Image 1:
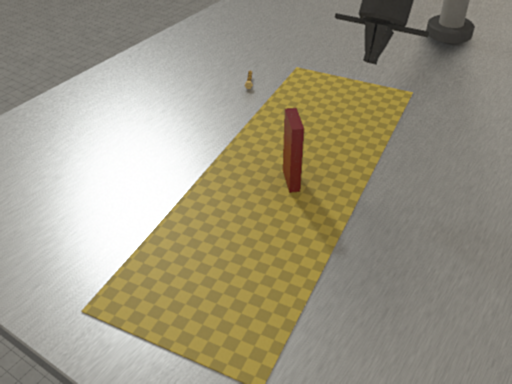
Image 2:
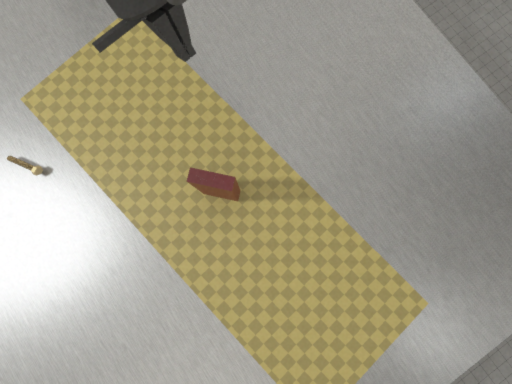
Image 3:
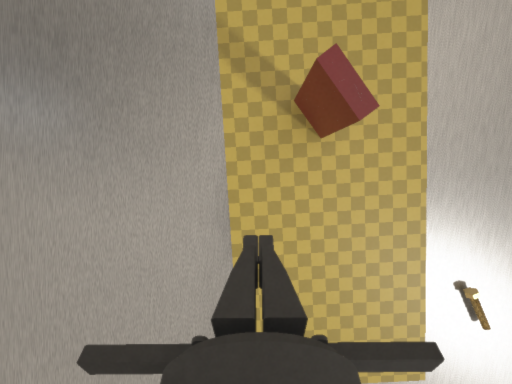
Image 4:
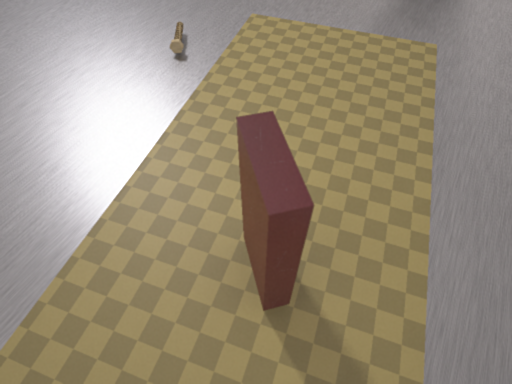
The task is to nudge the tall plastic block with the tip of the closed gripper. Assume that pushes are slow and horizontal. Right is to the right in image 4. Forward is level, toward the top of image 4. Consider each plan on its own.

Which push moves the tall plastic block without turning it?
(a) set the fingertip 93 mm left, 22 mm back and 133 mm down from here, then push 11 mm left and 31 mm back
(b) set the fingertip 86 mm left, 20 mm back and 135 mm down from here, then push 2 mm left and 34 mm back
(b)

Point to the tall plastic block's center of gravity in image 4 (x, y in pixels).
(267, 226)

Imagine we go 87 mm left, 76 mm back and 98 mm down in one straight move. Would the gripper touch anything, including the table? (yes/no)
yes
